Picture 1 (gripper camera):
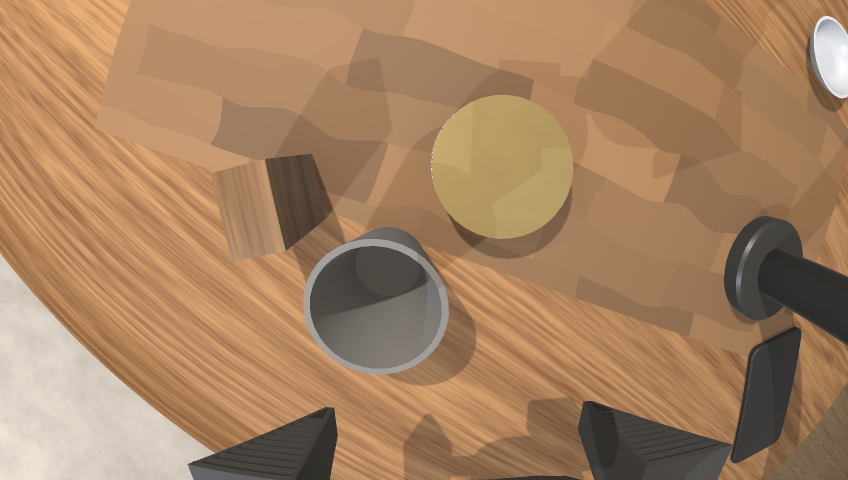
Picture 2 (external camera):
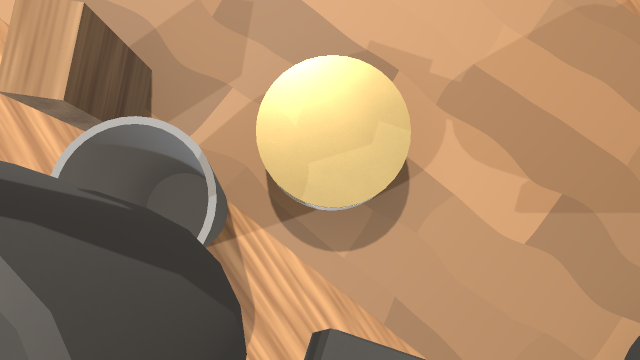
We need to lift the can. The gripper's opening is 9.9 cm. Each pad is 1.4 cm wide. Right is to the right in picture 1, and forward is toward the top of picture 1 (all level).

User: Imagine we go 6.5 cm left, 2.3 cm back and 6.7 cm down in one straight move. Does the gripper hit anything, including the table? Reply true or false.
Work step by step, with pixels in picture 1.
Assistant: Path of the gripper's tip: (461, 423) to (334, 381)
Height above the table: 14.3 cm to 7.7 cm
Nothing is in the way.
Answer: false
